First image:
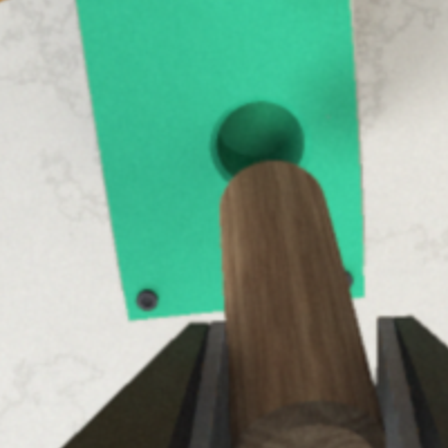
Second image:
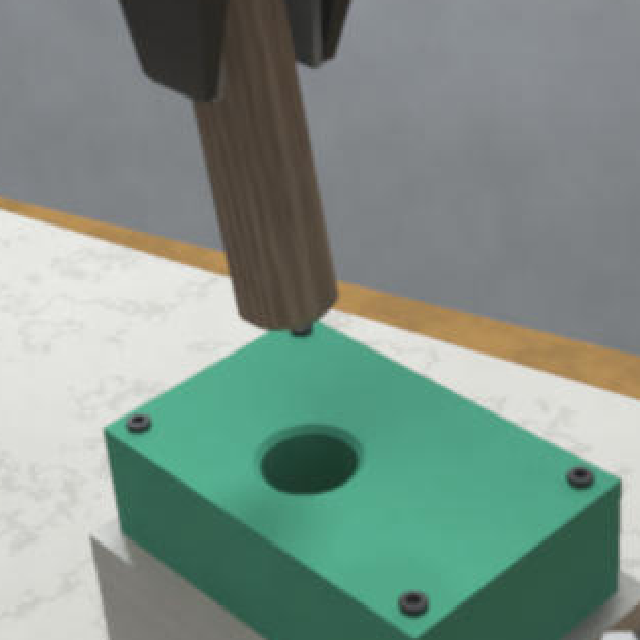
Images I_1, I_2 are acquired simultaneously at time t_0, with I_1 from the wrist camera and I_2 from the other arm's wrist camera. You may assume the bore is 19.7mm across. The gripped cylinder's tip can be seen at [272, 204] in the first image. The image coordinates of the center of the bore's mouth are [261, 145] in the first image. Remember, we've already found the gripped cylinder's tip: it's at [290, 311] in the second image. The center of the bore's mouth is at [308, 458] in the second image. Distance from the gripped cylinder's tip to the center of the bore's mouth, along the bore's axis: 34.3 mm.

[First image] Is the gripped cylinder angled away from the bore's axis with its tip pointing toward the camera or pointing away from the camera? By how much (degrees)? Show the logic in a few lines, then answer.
Tip at [272, 204]
50 mm back along its center line: [299, 380]
If it were straight, that would be at [299, 333]
The difference has a component of 48.7 px away from the camera
At about 6.49 px/mm, that's 48.7 / 6.49 = 7.5 mm
Its rear end leans asin(7.5 / 50) = 9° that way, so its tip points toward the camera
=> Toward, 9 degrees
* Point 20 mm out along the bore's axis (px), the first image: [267, 173]
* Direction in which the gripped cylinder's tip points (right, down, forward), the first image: [-0.03, -0.62, 0.78]
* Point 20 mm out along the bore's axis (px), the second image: [300, 376]
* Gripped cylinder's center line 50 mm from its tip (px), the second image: [239, 62]
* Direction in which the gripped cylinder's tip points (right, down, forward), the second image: [0.18, 0.90, 0.39]
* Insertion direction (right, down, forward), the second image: [0.08, 0.86, 0.50]
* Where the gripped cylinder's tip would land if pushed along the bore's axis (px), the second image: [304, 454]
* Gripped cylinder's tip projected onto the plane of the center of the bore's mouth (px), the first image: [261, 152]
